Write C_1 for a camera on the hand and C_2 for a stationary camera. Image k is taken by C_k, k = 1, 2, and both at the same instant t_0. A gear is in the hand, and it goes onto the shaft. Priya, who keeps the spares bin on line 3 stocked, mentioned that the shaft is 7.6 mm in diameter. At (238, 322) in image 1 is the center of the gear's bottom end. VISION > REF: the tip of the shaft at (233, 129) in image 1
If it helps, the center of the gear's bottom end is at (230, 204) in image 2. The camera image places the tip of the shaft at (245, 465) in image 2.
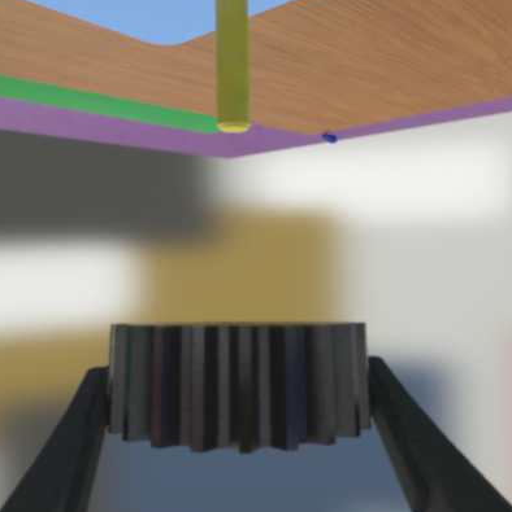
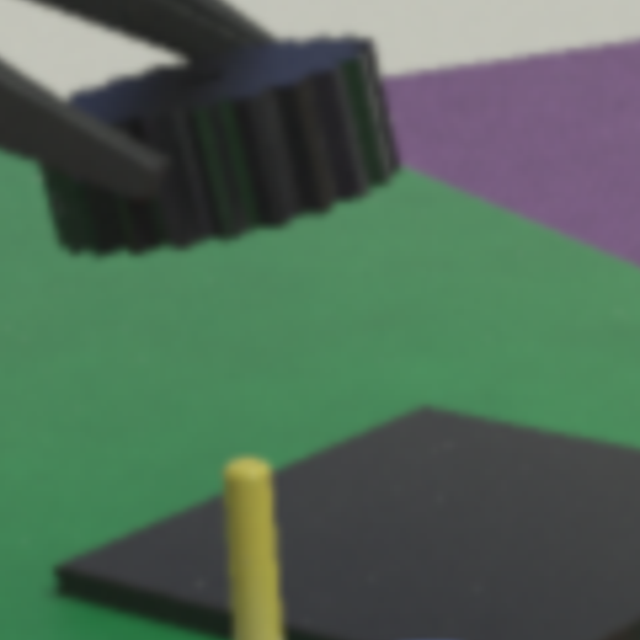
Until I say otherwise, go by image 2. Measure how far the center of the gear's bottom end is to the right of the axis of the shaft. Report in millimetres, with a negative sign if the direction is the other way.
+1

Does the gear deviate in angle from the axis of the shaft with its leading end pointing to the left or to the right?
Right

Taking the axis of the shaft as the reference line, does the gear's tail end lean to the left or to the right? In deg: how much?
Left, 9°
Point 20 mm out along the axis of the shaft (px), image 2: (236, 347)
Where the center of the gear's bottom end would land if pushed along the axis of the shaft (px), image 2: (249, 464)
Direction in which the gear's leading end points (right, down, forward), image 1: [-0.01, -0.98, 0.19]
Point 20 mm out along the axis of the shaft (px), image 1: (235, 218)
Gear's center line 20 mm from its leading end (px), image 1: (239, 417)

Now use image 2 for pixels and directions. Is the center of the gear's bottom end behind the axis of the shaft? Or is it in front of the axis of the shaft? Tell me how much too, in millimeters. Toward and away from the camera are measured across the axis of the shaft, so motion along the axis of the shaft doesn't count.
0 mm
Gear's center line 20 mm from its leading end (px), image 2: (200, 80)
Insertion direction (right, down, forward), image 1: [-0.02, -1.00, 0.03]

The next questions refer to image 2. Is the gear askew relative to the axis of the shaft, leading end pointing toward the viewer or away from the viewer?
Toward

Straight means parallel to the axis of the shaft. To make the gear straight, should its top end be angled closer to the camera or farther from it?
It should be angled closer to the camera.
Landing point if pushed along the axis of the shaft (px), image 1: (234, 130)
